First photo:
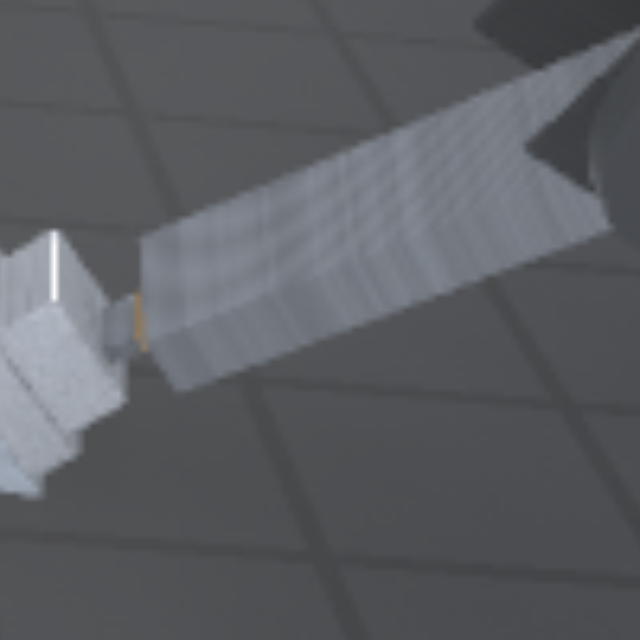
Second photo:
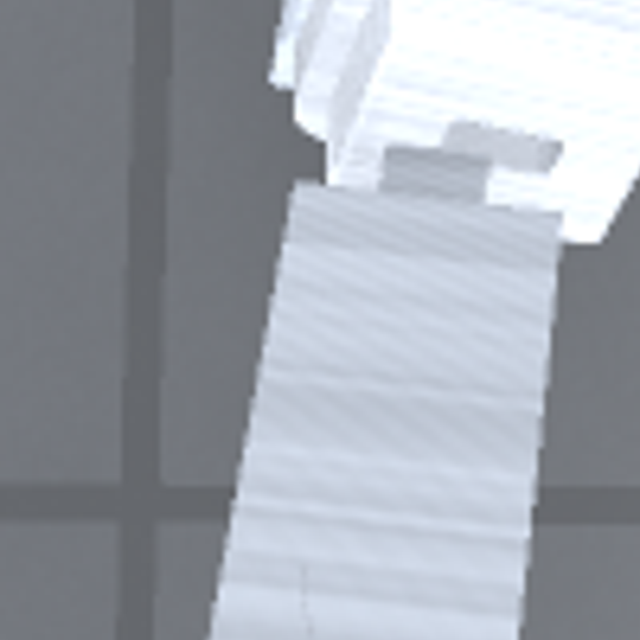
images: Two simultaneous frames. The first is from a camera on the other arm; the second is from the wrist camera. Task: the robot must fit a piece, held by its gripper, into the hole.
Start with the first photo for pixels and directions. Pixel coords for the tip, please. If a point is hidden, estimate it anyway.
(104, 336)
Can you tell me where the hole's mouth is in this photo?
(91, 313)
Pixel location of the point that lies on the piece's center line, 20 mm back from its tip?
(311, 254)
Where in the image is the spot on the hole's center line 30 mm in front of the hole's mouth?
(386, 138)
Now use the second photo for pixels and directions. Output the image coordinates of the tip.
(436, 161)
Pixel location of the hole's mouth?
(500, 148)
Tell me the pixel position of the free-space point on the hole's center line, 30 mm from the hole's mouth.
(529, 616)
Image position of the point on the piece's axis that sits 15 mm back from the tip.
(404, 388)
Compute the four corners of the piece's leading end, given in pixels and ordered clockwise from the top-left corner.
(384, 141), (490, 154), (487, 180), (383, 168)
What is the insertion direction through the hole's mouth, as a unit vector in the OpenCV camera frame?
[0.03, -0.79, 0.61]
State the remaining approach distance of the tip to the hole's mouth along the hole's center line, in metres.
0.0006 m
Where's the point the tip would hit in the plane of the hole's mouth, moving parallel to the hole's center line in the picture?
(436, 153)
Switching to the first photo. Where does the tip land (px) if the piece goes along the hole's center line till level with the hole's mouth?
(99, 339)
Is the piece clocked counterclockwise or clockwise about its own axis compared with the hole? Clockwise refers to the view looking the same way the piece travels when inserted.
Counterclockwise
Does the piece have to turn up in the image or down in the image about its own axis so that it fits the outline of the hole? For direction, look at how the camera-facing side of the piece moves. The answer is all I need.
Up
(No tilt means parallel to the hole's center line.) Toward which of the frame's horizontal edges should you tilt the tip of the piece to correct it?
Toward the bottom edge
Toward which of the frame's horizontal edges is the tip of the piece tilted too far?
Toward the top edge
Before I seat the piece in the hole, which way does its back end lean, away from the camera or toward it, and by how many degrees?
Toward the camera, by 3.2 degrees.
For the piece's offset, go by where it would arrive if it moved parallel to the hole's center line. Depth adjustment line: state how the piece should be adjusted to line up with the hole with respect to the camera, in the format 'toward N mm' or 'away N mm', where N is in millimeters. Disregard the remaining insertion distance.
away 2.5 mm
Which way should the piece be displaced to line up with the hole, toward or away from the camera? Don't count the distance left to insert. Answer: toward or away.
away
